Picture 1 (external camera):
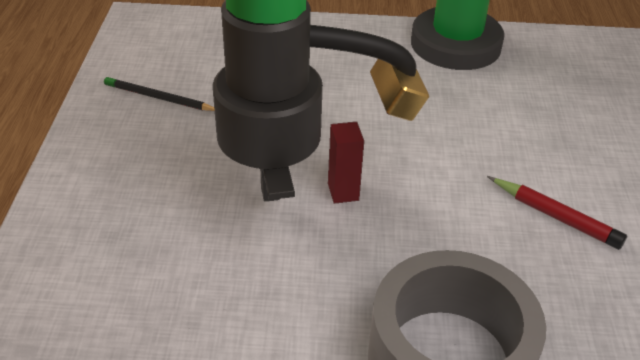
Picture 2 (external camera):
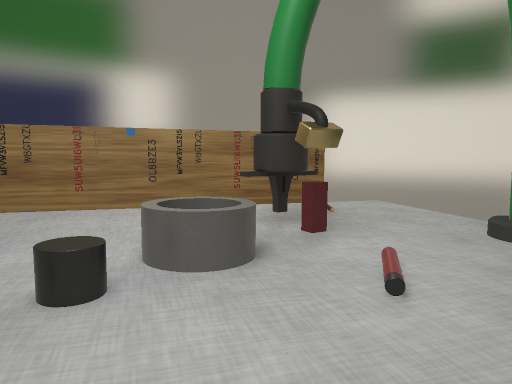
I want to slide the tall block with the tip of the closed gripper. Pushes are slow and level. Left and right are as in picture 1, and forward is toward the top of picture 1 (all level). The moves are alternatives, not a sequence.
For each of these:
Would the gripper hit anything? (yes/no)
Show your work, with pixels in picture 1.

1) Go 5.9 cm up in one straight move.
Path of the gripper's tip: (270, 193) to (268, 132)
Height above the table: 1.7 cm to 7.5 cm
Nothing is in the way.
Answer: no

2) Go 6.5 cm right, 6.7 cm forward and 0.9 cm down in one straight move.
Path of the gripper's tip: (270, 193) to (353, 146)
Height above the table: 1.7 cm to 0.8 cm
After 5.1 cm, a finger hits the tall block at (331, 123).
Answer: yes
